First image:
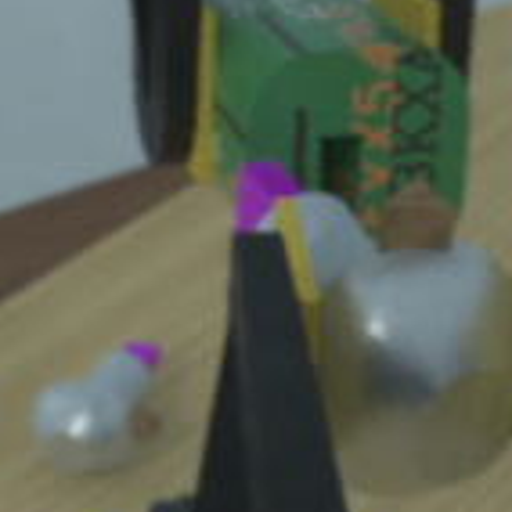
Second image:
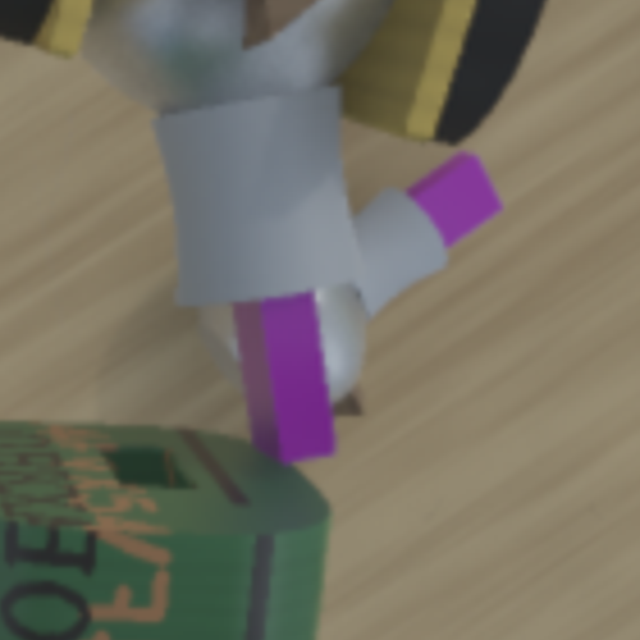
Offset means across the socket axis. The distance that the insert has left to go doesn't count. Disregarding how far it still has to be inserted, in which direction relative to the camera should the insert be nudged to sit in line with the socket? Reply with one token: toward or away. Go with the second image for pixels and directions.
toward

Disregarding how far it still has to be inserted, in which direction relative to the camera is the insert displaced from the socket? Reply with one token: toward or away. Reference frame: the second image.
away

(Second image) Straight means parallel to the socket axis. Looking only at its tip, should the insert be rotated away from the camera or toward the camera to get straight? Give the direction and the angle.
Away from the camera, 6°

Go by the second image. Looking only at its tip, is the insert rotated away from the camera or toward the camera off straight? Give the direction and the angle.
Toward the camera, 6°

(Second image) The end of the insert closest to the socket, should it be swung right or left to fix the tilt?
It should be swung left.

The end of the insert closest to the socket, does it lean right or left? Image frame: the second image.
It leans right.

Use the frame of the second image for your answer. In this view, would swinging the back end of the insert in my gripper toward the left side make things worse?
Yes

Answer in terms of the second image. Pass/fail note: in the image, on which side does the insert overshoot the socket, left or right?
Right
